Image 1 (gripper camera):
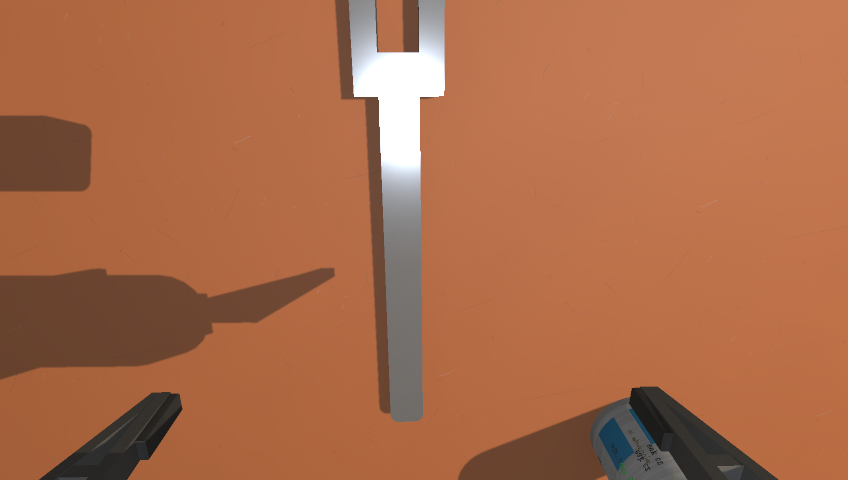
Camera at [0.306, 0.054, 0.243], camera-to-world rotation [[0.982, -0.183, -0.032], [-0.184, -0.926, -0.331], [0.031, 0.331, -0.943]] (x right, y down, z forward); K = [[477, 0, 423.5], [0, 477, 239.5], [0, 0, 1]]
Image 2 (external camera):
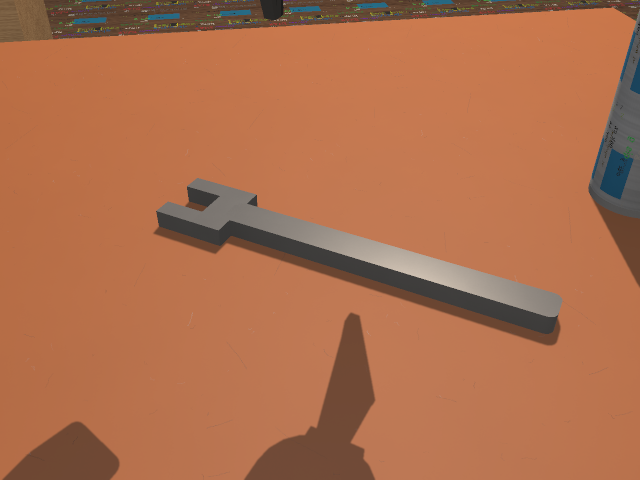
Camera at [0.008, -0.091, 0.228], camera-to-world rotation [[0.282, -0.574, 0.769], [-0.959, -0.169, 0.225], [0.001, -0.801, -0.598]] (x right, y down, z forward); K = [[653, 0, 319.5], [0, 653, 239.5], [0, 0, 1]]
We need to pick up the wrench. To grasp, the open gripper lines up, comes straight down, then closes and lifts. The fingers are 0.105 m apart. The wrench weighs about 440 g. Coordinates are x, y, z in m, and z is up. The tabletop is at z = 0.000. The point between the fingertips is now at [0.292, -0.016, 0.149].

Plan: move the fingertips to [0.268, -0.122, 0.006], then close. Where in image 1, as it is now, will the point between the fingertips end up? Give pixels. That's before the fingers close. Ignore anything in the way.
[403, 395]

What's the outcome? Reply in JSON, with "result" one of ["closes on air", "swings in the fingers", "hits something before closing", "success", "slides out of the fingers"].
{"result": "swings in the fingers"}
